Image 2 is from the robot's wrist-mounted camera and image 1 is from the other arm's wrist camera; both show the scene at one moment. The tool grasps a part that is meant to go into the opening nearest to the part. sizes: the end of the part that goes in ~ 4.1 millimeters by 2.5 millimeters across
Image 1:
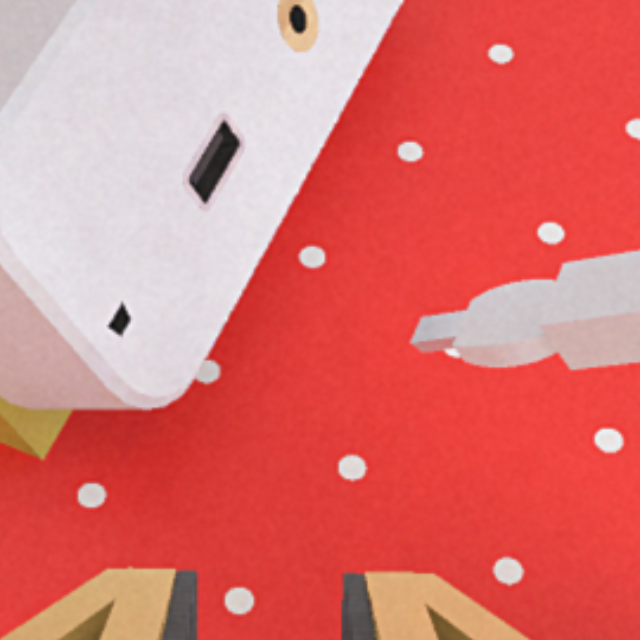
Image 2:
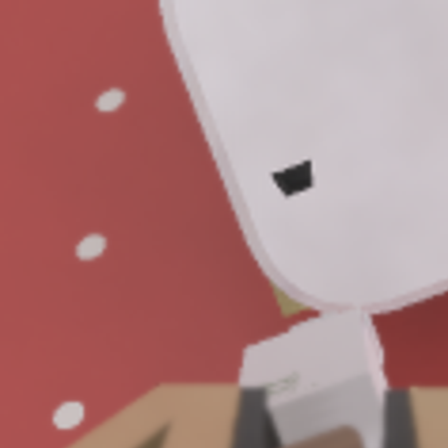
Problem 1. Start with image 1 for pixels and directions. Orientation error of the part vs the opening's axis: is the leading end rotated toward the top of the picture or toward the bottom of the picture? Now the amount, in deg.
Down, 5.0°
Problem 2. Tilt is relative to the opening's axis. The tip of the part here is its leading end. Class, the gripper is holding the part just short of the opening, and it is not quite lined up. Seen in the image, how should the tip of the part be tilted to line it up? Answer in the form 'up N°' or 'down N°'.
up 5.0°
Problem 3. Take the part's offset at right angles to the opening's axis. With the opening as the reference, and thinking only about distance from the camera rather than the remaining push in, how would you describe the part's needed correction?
Closer to the camera
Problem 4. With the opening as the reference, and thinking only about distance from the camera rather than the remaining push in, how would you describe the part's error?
Further from the camera than the target
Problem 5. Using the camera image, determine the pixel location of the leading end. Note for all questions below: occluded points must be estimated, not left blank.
x=420, y=336
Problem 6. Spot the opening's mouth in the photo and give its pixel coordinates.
x=120, y=321
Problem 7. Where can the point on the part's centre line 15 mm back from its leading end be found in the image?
x=527, y=322
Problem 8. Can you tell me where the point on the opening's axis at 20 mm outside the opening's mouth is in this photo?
x=232, y=316
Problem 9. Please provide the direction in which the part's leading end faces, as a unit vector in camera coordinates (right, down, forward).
[-0.71, 0.08, 0.70]
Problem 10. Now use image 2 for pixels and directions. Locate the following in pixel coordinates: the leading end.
x=318, y=331
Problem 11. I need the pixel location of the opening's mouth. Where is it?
x=294, y=179
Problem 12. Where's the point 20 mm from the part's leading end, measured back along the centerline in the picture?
x=319, y=372
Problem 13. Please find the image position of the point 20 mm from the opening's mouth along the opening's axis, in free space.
x=291, y=215
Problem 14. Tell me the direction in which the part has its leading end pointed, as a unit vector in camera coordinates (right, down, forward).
[0.04, -0.09, 1.00]
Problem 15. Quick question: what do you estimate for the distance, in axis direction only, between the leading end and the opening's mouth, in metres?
0.045 m
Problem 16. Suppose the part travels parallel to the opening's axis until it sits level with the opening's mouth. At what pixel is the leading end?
x=320, y=228
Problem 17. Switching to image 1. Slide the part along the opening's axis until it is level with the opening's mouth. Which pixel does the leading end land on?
x=146, y=345
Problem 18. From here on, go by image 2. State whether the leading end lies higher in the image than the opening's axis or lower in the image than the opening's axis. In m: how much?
Lower, 0.005 m
